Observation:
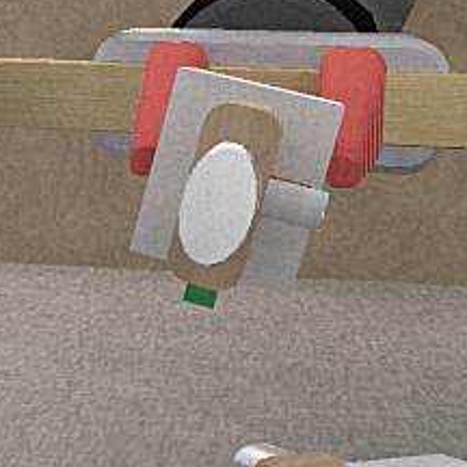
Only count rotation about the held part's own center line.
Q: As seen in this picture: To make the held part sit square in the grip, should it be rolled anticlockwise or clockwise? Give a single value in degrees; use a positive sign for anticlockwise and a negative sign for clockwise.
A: 11.9
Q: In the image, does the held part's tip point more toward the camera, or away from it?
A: toward
